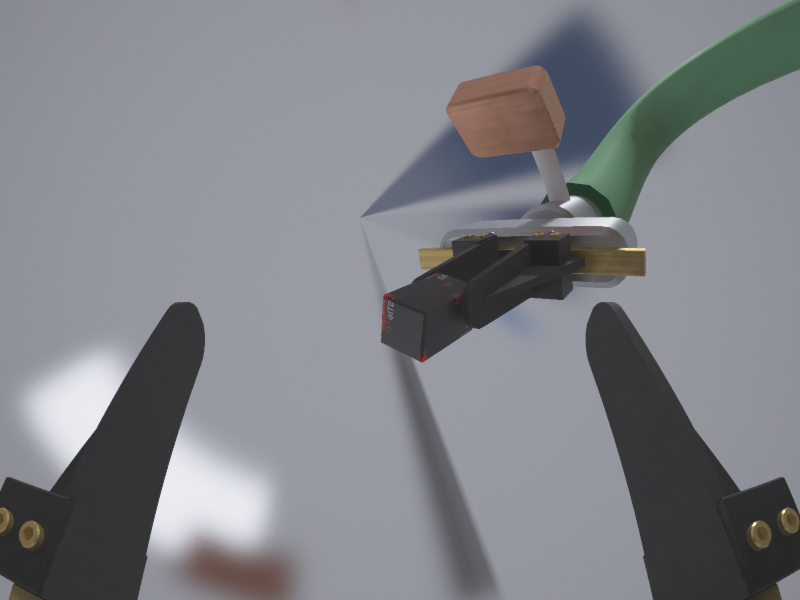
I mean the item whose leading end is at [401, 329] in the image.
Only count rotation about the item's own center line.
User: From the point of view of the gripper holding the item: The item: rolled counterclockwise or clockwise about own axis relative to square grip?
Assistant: Counterclockwise
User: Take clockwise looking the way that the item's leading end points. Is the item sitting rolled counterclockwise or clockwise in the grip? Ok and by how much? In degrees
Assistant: 15° counterclockwise
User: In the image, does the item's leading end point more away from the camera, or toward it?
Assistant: Toward
